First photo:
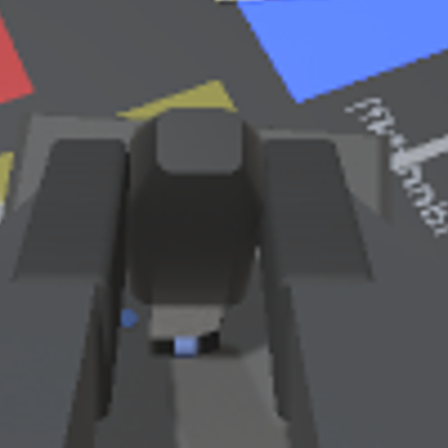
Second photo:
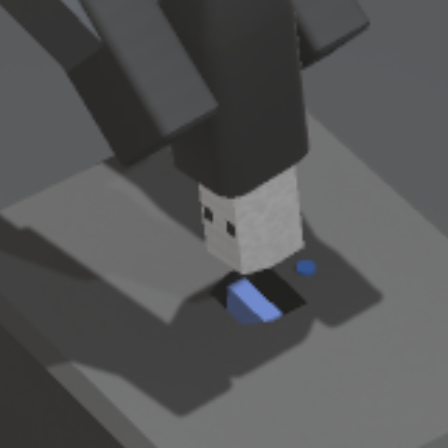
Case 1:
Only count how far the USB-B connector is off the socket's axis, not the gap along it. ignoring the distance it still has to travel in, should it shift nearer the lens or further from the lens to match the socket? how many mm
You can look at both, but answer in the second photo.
nearer the lens, 0.7 mm

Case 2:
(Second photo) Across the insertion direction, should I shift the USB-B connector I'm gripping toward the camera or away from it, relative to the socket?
I should shift it toward the camera.

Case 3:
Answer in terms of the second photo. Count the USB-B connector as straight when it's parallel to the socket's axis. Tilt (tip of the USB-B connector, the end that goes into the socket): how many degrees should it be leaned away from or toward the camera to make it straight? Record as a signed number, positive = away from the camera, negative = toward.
4°

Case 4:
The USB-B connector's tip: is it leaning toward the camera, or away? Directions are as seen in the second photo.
toward

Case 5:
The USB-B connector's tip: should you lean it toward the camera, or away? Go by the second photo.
away

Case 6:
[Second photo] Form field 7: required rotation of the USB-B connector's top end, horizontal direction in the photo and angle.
Right, 7°

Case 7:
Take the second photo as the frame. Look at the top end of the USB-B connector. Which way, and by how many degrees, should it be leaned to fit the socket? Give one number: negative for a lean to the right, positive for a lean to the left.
-7°

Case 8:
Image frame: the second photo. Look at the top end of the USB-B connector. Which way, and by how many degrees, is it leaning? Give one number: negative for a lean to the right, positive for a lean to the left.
+7°
